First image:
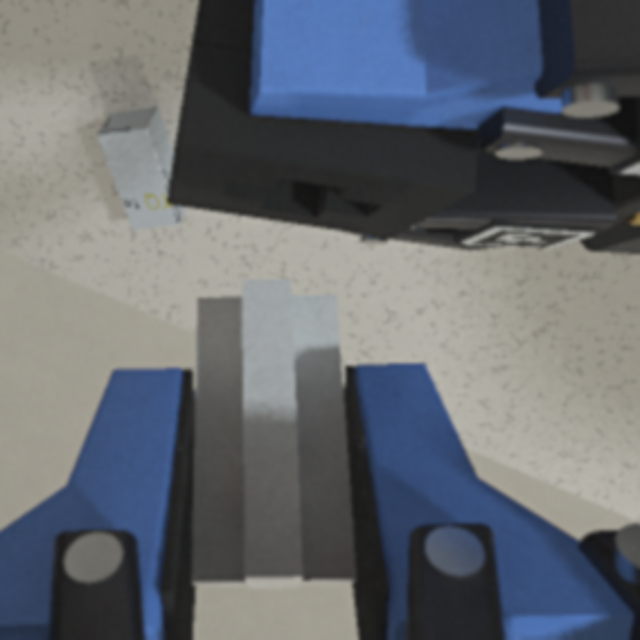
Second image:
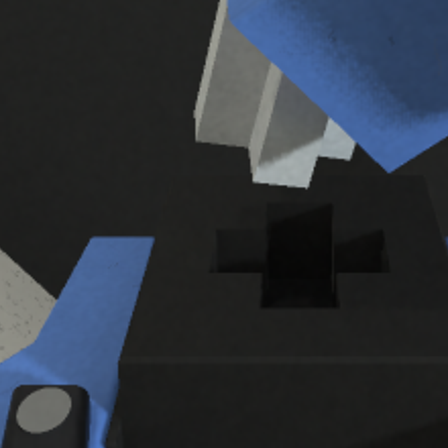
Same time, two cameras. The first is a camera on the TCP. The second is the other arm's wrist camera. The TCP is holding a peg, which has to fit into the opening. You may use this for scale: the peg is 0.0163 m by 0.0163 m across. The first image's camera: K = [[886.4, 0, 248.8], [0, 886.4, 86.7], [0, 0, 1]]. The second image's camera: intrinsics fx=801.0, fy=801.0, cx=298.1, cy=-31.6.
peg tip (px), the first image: [267, 303]
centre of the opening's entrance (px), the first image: [300, 199]
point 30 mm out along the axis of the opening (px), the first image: [269, 466]
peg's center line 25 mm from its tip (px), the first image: [272, 537]
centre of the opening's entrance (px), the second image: [299, 250]
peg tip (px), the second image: [271, 135]
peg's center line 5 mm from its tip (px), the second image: [282, 95]
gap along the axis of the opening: 12.4 mm
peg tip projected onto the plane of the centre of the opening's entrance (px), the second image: [272, 238]
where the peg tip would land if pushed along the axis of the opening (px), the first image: [279, 201]
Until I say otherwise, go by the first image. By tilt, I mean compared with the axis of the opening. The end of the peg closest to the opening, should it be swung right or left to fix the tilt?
It should be swung right.
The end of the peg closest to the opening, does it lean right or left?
It leans left.
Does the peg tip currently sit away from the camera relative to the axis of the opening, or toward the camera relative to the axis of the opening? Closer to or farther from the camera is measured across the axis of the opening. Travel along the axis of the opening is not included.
away
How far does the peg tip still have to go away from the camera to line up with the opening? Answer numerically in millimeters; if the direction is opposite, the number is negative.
-2.6
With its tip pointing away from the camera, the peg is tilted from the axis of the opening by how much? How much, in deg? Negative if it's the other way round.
13
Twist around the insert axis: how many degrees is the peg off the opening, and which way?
9°, counterclockwise
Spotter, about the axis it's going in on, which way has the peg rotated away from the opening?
Counterclockwise
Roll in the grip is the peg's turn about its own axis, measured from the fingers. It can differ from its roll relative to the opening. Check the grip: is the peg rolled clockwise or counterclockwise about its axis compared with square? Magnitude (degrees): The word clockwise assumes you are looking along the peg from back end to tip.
0 degrees
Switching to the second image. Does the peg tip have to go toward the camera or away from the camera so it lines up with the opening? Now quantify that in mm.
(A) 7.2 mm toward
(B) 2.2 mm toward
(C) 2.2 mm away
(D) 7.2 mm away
B
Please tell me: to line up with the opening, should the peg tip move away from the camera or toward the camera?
toward
